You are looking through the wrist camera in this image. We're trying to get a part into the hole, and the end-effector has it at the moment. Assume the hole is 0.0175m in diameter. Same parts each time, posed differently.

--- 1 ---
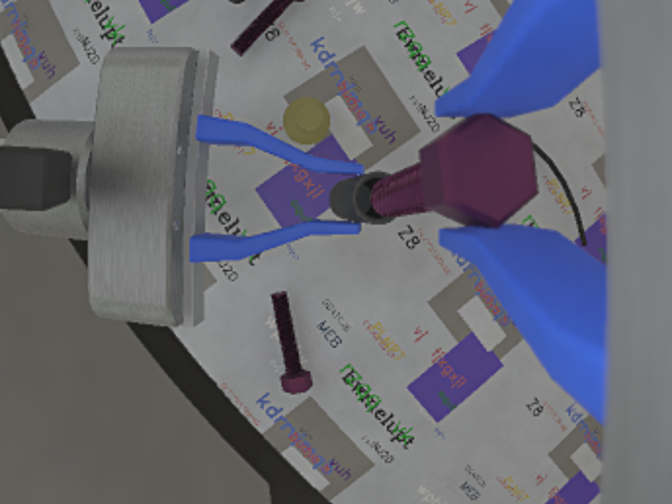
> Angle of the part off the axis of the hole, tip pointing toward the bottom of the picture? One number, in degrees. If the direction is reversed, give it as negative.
3.7
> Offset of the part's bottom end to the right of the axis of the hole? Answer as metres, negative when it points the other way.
-0.0004
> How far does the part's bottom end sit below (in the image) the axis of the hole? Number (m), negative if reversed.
0.0000
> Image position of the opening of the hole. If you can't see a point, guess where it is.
(378, 198)
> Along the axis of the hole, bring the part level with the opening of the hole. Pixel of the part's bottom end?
(378, 198)

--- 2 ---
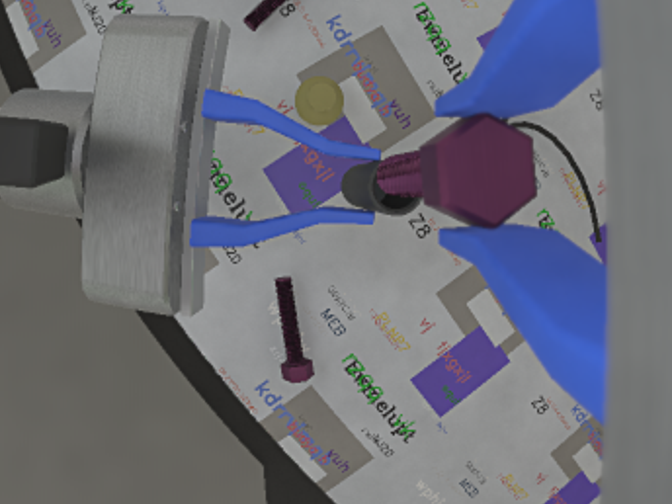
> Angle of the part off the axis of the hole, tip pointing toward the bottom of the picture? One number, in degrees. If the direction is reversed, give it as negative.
0.0
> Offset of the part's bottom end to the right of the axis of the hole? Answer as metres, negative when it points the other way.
-0.0007
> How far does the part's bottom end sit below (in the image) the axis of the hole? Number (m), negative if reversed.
-0.0045
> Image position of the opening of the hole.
(397, 187)
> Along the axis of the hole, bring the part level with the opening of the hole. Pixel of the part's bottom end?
(395, 175)

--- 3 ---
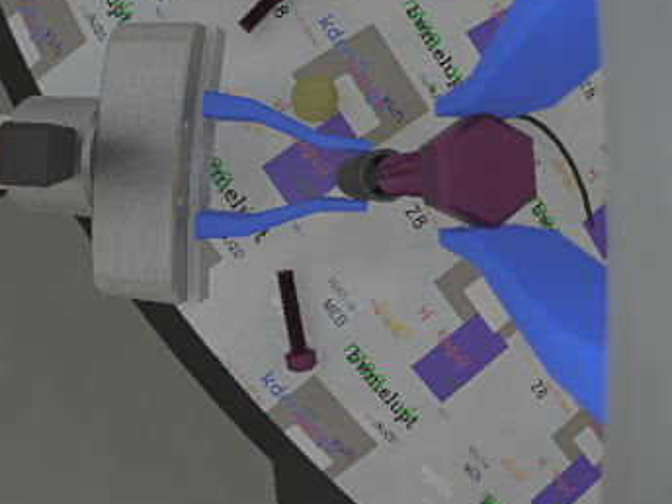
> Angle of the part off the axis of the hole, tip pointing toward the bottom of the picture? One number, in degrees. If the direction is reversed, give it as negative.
0.0
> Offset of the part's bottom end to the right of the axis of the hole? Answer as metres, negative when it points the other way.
0.0001
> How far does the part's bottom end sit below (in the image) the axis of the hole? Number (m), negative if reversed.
0.0002
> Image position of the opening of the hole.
(386, 175)
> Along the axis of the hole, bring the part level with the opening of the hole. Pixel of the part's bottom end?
(386, 175)
